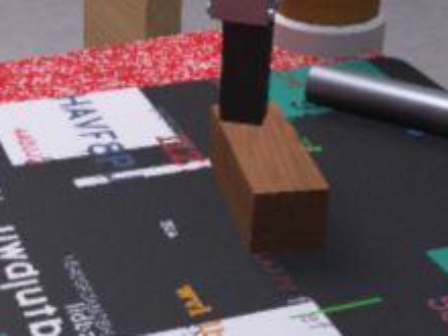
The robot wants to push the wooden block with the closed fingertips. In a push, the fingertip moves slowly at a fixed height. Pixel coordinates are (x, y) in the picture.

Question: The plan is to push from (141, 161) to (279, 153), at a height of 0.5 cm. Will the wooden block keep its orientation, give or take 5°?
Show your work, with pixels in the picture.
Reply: In the picture, it goes mostly right.
The center of mass is at (264, 173). Projected to the push's height, it's at (262, 194).
The push's line passes above the center of mass.
Pushing right, above the center of mass, turns it clockwise.
Answer: No
